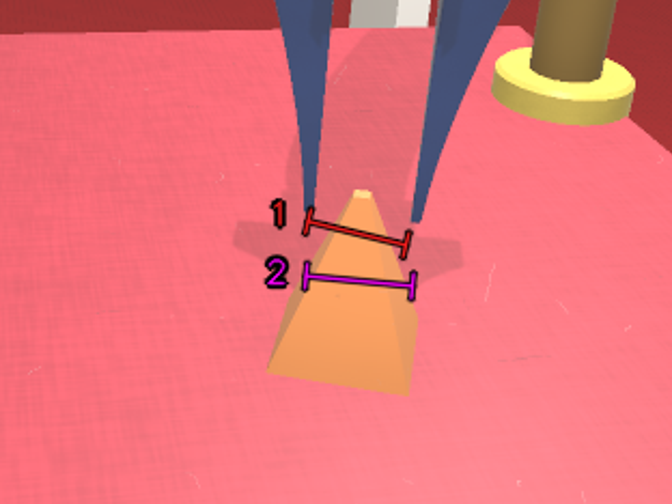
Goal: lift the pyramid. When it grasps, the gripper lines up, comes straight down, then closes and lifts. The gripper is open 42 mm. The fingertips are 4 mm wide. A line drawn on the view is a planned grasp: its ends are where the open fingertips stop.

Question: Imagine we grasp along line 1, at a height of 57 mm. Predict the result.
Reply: It's held firmly, and lifts cleanly.
